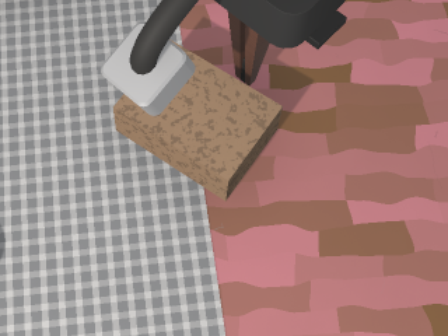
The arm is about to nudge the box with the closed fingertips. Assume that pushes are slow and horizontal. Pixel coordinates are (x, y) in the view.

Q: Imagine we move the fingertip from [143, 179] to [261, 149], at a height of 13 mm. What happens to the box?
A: It slides, and turns counterclockwise by about 35° (seen from above).
